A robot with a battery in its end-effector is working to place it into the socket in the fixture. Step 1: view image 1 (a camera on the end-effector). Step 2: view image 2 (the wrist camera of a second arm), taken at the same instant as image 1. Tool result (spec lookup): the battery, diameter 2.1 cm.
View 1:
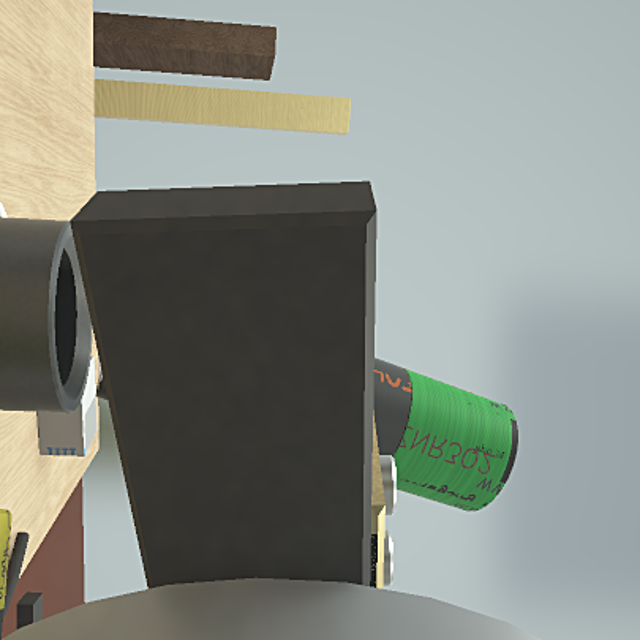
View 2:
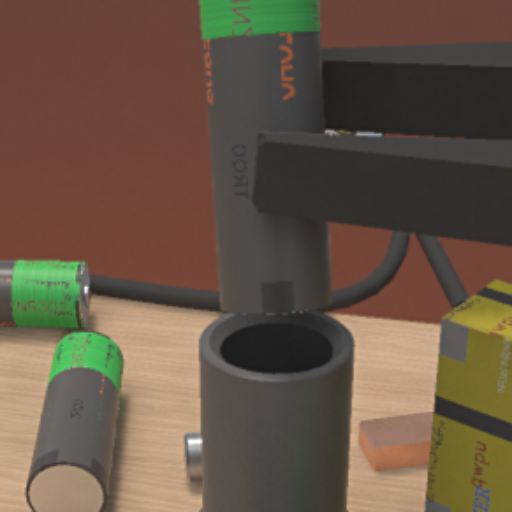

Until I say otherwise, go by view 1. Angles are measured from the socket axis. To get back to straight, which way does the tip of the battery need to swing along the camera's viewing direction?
Away from the camera
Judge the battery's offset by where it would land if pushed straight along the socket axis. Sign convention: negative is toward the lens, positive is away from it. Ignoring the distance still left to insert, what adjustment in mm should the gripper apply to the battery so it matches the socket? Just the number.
-1
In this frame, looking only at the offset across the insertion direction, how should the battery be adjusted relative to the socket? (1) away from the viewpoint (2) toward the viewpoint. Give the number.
2
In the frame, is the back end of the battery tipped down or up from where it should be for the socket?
down
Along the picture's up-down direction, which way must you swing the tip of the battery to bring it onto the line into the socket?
Downward
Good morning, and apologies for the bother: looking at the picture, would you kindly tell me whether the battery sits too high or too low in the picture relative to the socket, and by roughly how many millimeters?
Too low, by 2 mm
